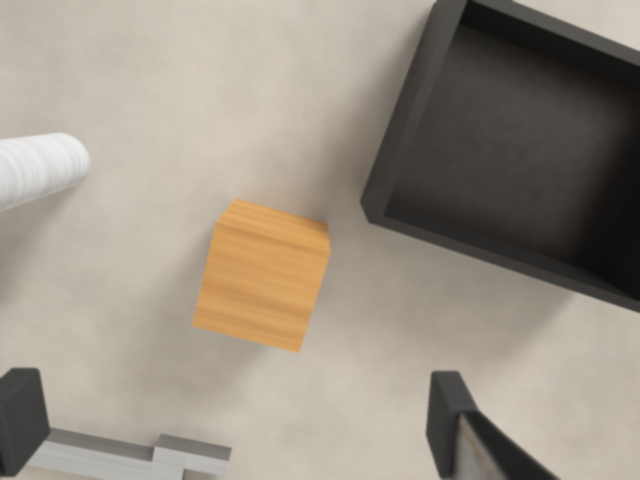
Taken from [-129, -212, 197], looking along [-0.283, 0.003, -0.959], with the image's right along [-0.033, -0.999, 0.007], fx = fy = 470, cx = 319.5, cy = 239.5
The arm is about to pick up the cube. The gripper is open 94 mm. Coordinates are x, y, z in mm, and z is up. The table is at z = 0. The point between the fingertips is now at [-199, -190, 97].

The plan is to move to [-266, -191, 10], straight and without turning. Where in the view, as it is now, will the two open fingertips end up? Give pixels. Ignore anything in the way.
[180, 409] and [382, 410]

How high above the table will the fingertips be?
10 mm

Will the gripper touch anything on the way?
No
